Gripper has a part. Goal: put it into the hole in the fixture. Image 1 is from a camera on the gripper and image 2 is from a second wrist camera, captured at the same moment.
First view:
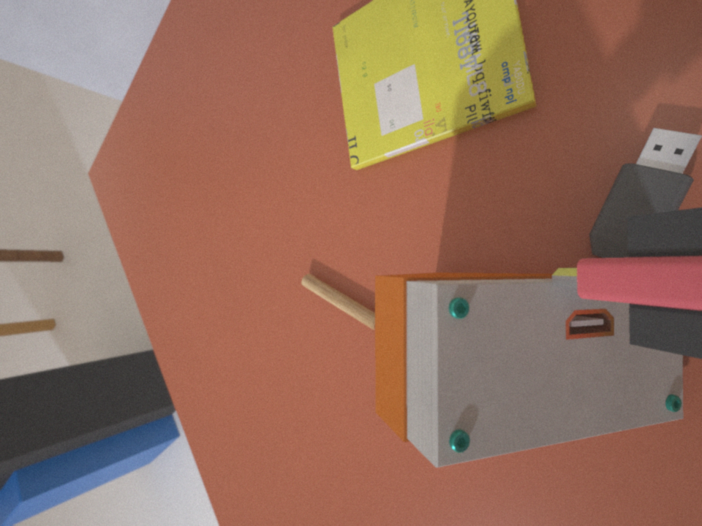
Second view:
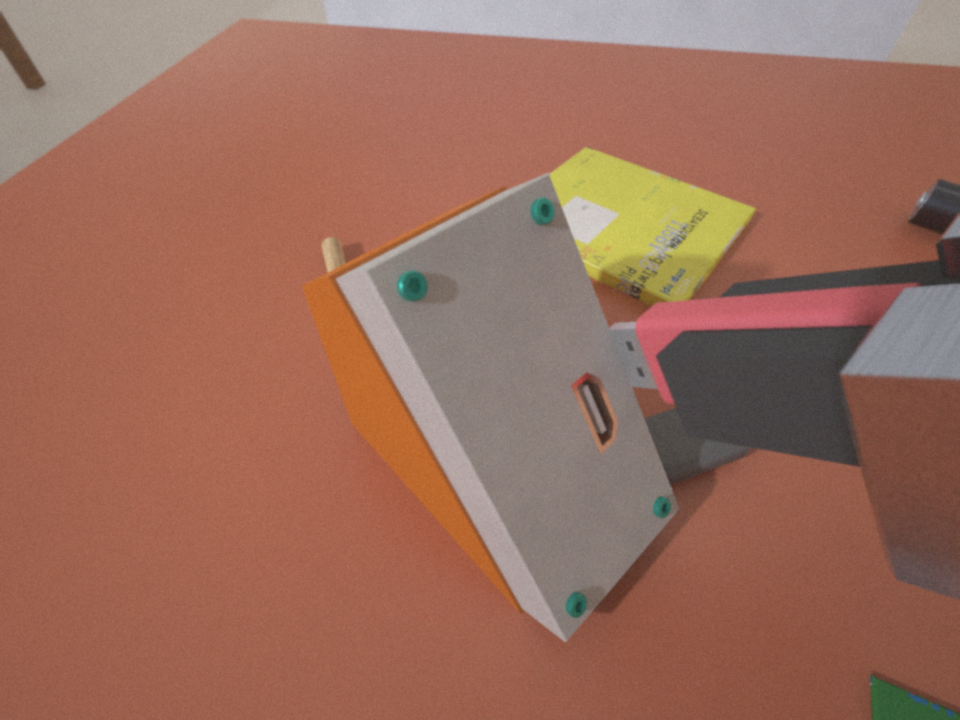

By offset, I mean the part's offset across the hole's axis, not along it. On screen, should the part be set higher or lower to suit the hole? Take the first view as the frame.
lower
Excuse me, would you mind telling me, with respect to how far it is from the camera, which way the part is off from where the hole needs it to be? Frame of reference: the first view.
Too near the camera
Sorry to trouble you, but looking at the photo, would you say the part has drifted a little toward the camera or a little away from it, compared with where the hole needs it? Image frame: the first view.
toward
